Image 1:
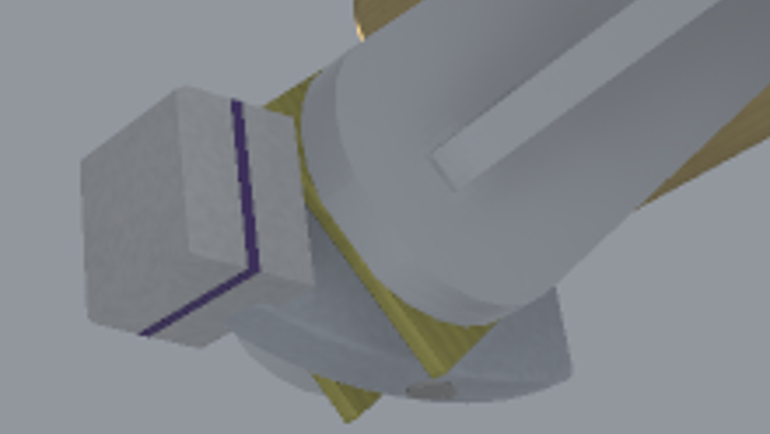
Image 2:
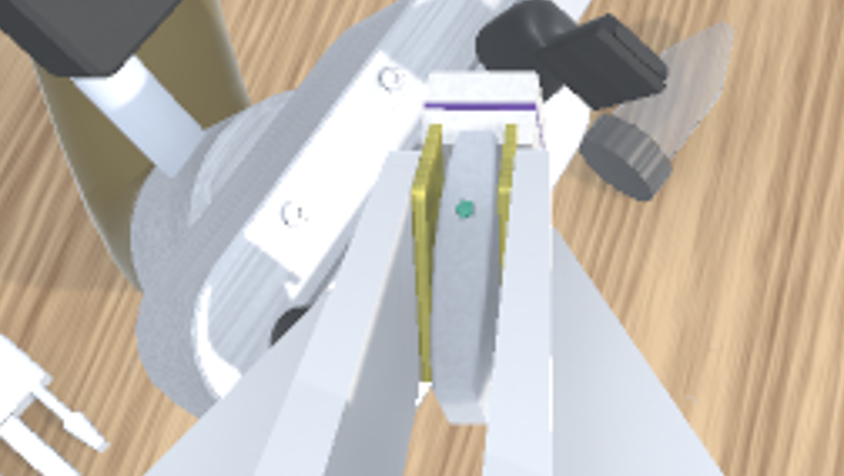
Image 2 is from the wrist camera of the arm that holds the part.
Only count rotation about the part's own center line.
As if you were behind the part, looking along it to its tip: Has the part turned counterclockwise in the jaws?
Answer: yes
